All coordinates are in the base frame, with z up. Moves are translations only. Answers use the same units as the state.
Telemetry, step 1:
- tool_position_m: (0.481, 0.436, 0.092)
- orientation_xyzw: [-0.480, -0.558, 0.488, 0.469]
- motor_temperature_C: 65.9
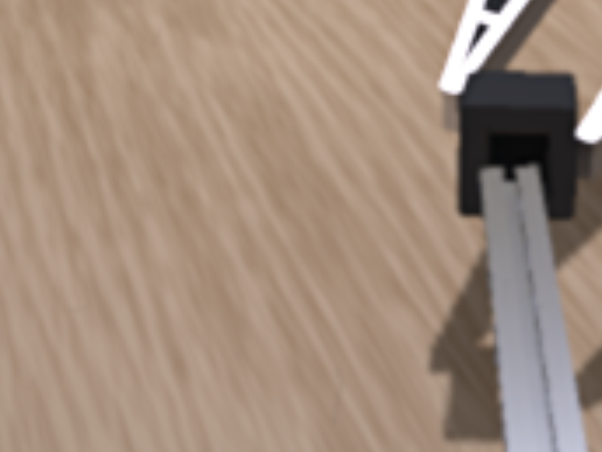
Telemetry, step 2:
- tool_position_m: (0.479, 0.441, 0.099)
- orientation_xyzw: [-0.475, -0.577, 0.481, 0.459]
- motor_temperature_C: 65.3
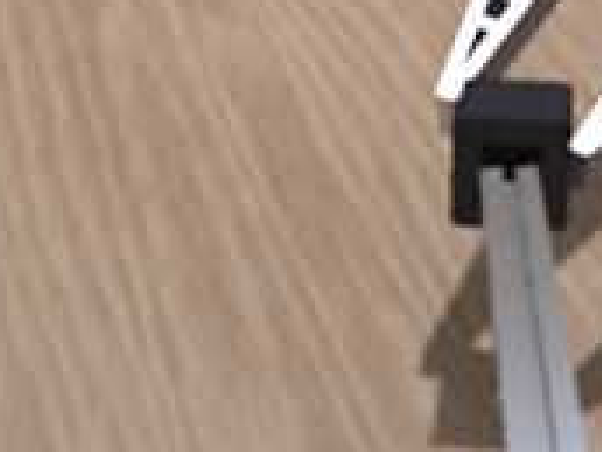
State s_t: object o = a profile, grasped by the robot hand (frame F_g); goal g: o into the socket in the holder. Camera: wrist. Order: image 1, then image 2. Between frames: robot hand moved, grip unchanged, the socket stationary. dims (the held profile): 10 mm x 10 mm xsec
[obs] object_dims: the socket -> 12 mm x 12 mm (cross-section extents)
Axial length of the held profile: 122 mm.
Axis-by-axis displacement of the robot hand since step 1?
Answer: (-0.002, 0.005, 0.007)
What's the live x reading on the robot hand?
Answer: 0.479
